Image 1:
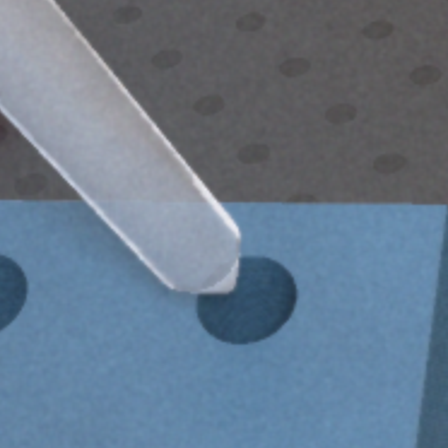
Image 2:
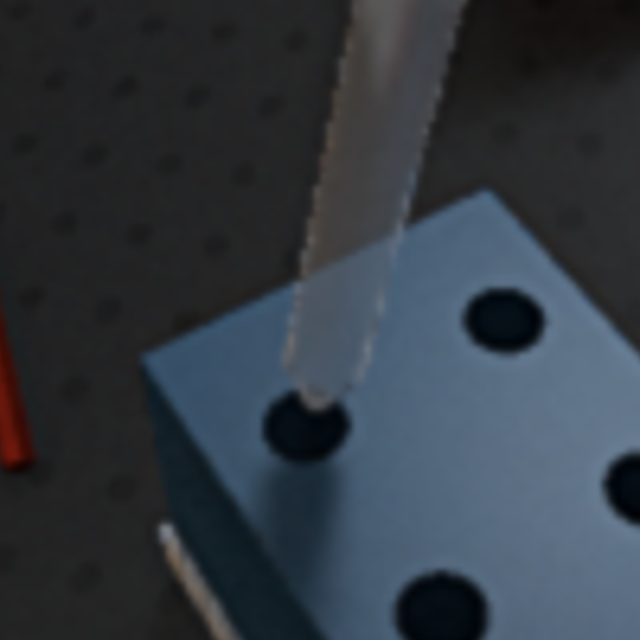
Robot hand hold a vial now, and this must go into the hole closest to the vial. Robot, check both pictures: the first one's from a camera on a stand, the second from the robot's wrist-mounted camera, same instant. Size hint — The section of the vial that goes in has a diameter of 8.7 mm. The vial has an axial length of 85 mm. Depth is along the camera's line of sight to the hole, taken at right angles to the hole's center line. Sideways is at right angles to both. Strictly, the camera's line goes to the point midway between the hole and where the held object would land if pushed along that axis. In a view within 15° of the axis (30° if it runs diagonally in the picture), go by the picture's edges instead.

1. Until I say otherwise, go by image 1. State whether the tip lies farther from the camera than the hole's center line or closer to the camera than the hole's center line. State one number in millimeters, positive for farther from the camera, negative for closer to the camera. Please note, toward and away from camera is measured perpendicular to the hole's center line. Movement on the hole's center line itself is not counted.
-0.5

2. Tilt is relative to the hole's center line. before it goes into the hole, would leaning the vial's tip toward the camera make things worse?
no

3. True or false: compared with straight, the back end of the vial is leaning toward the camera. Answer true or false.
true

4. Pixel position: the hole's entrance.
(246, 299)

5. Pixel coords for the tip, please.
(225, 282)

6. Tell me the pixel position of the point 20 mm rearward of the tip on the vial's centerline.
(145, 191)

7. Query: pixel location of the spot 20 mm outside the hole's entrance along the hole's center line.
(190, 184)

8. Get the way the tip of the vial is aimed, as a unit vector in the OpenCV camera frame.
[0.18, 0.31, 0.93]

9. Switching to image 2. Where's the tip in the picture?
(315, 402)

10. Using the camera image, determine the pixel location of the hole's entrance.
(306, 425)

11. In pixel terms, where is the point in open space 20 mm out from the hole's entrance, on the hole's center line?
(300, 318)

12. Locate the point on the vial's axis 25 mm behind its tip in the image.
(348, 259)

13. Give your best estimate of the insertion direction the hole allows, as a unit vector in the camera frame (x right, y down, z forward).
[-0.04, 0.66, 0.75]

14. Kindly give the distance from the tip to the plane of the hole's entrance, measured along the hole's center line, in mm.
4.8

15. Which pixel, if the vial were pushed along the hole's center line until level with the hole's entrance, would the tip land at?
(316, 426)

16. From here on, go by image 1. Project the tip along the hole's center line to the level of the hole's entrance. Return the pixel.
(237, 308)

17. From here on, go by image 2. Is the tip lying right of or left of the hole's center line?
Right

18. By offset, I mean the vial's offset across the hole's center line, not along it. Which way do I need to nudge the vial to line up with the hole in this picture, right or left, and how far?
Left, 1.2 mm

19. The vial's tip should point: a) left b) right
b

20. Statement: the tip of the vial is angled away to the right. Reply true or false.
false
